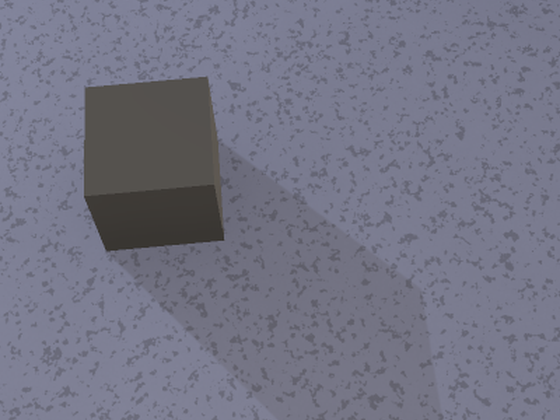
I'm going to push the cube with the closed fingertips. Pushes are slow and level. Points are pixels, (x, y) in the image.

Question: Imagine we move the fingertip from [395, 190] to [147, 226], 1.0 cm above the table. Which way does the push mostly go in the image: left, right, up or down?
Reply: left

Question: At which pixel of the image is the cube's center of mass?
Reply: [156, 165]

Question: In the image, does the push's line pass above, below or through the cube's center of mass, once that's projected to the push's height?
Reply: Below it

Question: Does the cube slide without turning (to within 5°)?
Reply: No.
